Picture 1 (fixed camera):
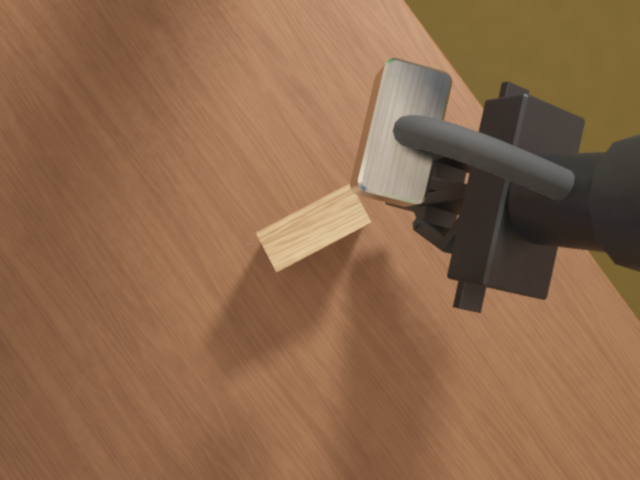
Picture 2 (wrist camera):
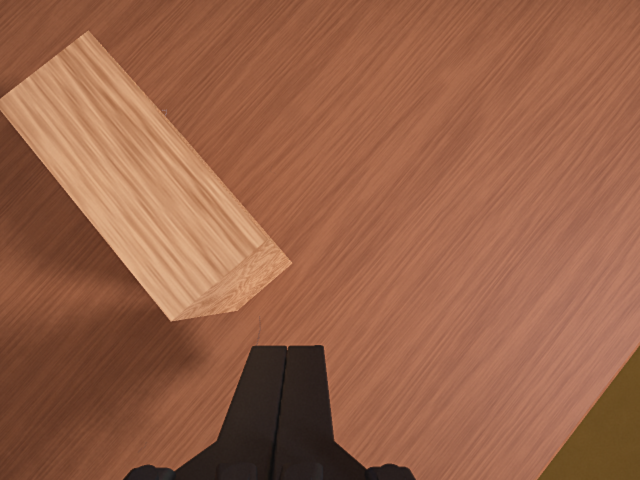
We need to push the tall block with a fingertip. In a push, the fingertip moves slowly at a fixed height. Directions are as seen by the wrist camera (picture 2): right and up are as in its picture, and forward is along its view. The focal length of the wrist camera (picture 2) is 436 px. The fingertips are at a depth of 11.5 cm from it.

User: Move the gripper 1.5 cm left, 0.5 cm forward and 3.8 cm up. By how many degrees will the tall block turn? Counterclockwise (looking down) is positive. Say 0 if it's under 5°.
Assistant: 12
